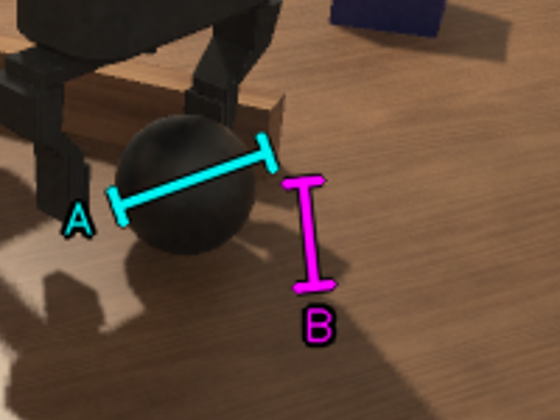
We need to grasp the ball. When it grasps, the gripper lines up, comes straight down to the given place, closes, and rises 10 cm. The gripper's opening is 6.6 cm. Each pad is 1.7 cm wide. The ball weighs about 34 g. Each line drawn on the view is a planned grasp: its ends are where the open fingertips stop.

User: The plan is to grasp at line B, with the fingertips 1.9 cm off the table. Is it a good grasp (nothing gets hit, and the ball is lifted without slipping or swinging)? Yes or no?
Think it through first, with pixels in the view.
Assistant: Open fingertips: (314, 286) and (303, 182)
Way in: clear.
Between the pads: nothing. They close 0.8 cm to the side of it.
Answer: No
